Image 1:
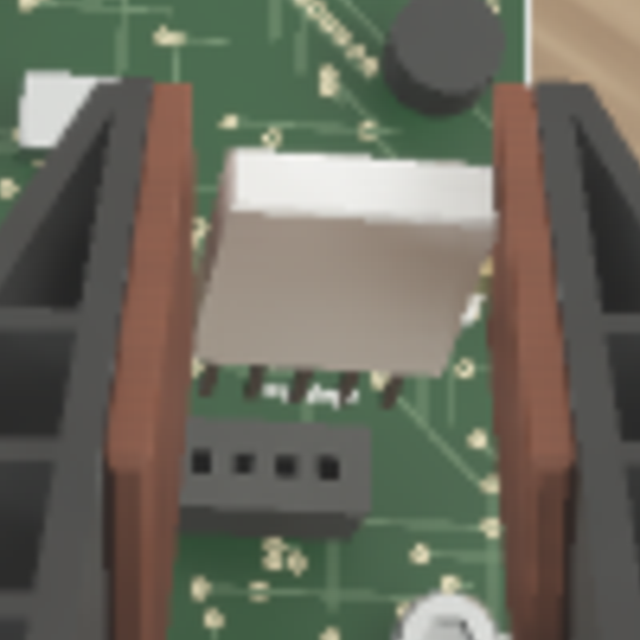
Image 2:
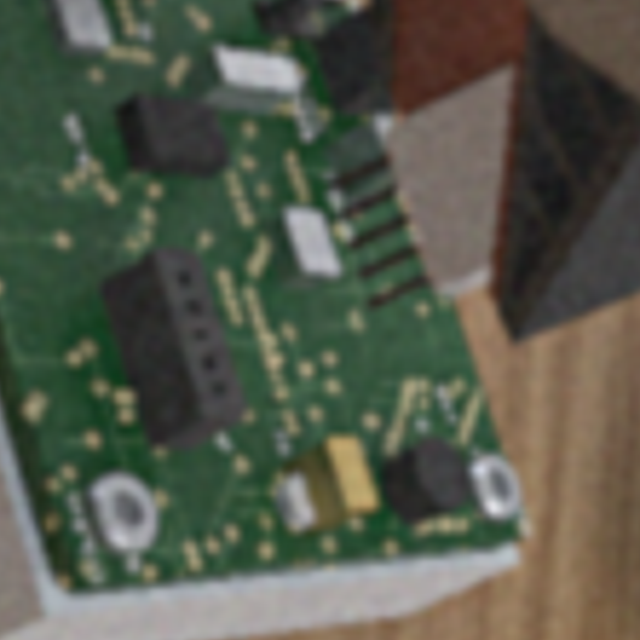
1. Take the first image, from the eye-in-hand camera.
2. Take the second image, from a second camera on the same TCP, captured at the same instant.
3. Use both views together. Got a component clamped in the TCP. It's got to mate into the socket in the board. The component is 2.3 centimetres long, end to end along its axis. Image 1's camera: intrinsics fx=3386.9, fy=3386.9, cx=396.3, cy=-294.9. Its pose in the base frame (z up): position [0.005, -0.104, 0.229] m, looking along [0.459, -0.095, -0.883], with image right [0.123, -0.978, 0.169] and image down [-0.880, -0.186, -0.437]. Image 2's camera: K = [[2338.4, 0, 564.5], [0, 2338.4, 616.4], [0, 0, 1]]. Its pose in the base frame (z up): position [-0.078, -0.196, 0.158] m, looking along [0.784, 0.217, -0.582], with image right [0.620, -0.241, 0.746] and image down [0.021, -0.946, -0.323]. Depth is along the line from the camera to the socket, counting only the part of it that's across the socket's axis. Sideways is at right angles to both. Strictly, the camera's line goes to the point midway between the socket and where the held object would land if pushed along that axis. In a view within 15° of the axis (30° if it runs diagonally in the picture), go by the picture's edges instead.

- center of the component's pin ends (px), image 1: [296, 397]
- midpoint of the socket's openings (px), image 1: [244, 463]
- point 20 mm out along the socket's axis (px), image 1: [291, 376]
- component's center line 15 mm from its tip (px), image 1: [340, 262]
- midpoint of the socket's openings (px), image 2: [201, 333]
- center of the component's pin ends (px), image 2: [349, 246]
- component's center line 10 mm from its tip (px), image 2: [454, 196]
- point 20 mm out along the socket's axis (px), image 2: [366, 234]
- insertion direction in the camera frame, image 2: [-0.75, 0.32, 0.58]
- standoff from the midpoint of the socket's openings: 18.6 mm
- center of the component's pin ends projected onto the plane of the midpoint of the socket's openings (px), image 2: [196, 337]
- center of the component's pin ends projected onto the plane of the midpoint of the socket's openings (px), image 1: [251, 476]
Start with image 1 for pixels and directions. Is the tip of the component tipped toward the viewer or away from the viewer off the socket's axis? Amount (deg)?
12° toward
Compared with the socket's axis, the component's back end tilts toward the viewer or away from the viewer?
away
